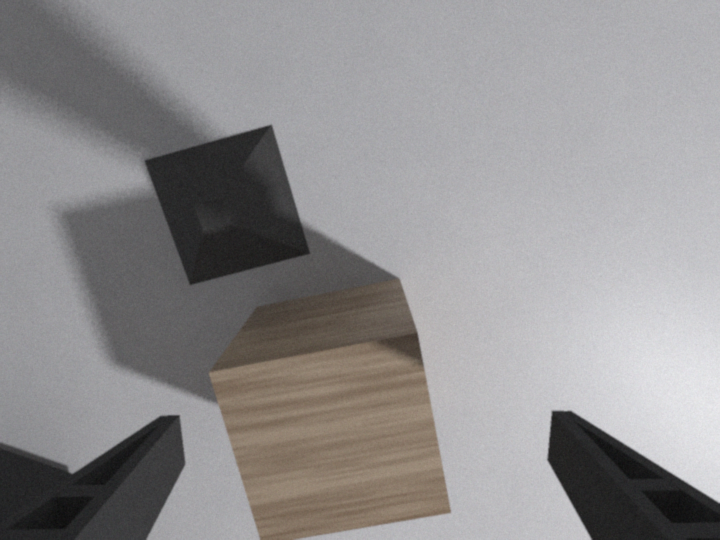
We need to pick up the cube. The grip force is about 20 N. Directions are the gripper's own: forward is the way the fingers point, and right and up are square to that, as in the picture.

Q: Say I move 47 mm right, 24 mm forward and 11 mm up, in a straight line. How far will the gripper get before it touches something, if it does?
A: About 37 mm

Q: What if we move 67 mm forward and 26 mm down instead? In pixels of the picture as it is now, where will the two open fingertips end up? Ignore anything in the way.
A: (260, 393) and (469, 390)

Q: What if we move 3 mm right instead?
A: (199, 441) and (565, 437)

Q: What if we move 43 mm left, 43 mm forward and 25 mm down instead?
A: (110, 428) and (352, 426)

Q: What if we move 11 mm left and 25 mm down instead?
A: (147, 537) and (492, 534)

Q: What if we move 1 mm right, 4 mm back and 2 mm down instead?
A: (183, 458) and (563, 454)
